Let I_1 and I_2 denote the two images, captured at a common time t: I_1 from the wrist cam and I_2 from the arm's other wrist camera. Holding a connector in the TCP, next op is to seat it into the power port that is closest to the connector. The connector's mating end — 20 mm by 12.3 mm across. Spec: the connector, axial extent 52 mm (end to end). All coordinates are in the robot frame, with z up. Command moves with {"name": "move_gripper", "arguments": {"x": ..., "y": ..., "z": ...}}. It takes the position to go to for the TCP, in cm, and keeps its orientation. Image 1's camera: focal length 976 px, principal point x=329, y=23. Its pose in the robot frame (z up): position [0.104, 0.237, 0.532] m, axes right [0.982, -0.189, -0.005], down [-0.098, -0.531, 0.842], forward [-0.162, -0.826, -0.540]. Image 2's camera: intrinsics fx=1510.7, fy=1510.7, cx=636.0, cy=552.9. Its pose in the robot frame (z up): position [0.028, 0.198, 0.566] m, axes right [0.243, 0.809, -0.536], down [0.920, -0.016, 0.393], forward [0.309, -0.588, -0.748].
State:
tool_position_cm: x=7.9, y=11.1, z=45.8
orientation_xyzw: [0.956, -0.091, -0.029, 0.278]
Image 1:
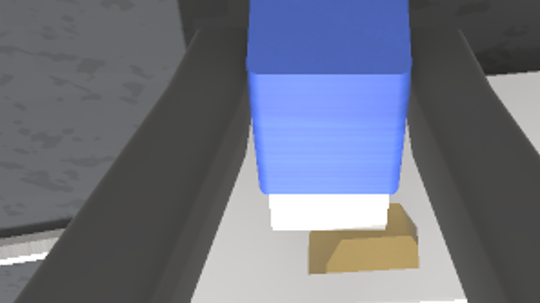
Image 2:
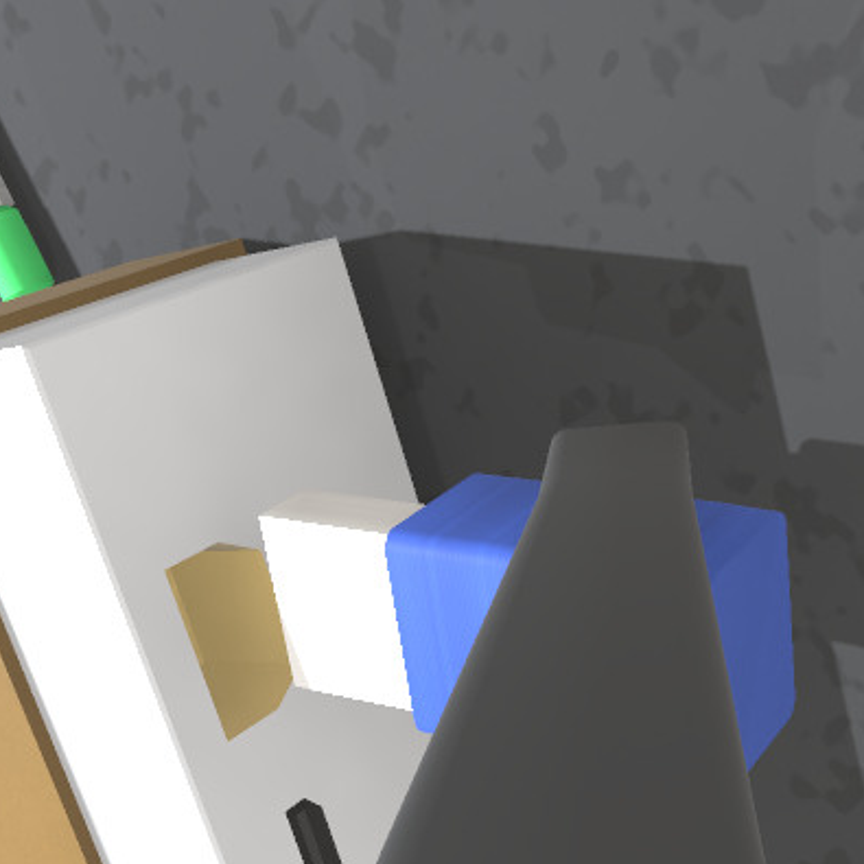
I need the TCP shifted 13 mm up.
{"name": "move_gripper", "arguments": {"x": 7.9, "y": 11.1, "z": 47.1}}

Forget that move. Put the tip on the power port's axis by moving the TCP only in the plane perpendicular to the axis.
{"name": "move_gripper", "arguments": {"x": 8.4, "y": 11.1, "z": 46.2}}

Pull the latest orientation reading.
[0.956, -0.091, -0.029, 0.278]
